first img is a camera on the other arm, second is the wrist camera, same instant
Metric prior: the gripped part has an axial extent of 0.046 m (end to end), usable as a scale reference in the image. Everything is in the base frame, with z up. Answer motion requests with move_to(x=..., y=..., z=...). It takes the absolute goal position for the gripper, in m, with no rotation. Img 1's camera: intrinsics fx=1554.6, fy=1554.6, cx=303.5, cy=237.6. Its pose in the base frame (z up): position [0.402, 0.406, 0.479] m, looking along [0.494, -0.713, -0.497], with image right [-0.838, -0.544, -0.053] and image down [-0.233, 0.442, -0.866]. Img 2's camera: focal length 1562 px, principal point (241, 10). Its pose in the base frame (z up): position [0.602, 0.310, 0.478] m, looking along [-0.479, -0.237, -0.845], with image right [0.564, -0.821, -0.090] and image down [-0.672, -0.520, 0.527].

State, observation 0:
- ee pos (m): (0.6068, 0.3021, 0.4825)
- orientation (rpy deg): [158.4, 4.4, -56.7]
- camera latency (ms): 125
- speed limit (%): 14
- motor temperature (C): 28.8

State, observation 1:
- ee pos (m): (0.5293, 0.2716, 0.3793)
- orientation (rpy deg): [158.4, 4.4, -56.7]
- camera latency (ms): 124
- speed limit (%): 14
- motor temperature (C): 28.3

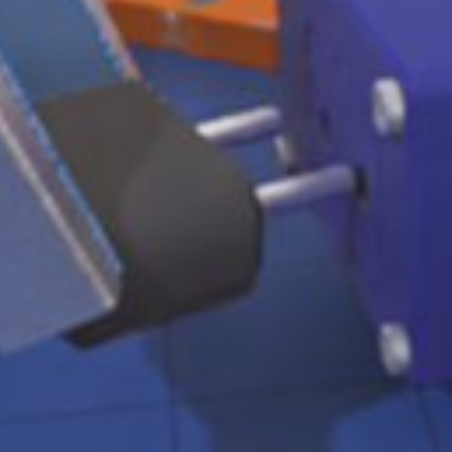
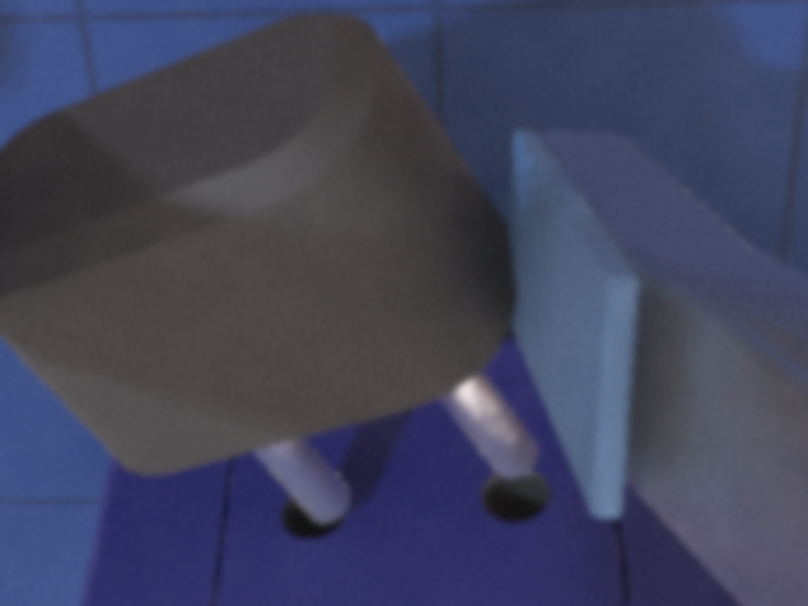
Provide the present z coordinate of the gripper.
0.3793

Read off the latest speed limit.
14%

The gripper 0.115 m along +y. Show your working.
Now at (0.5293, 0.2716, 0.3793)
Move by (0.0000, 0.1150, 0.0000)
x: 0.5293 + 0.0000 = 0.5293
y: 0.2716 + 0.1150 = 0.3866
z: 0.3793 + 0.0000 = 0.3793
Answer: move_to(x=0.5293, y=0.3866, z=0.3793)
